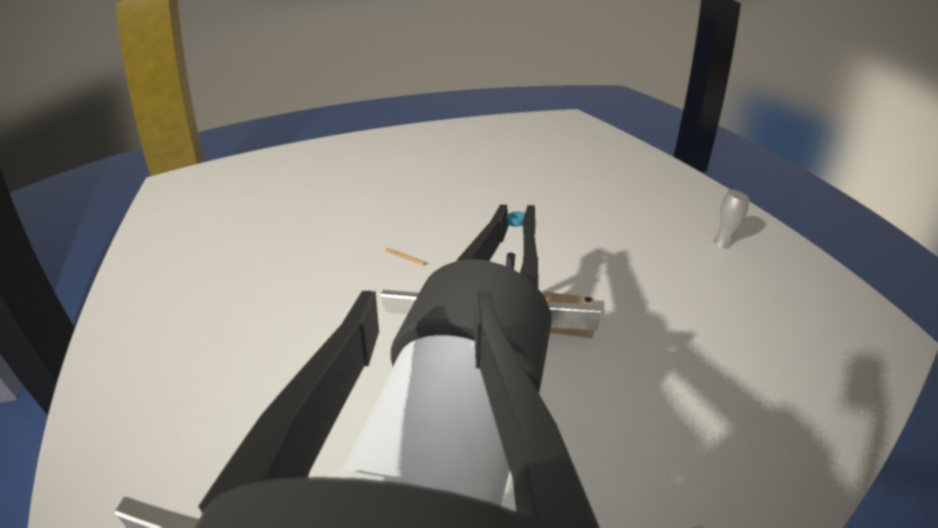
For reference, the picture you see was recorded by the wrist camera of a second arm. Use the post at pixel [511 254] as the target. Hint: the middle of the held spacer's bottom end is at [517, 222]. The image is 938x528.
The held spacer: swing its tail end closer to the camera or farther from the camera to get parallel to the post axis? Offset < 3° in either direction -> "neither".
neither
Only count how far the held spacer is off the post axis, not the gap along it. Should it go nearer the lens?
Yes
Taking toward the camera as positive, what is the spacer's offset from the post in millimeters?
-11.5 mm
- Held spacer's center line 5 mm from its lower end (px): [516, 216]
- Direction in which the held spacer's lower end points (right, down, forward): [0.12, 0.82, 0.56]
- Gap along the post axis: 23.3 mm
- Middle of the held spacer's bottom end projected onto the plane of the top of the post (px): [514, 247]
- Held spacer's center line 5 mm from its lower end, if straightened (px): [517, 216]
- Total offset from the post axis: 11.8 mm
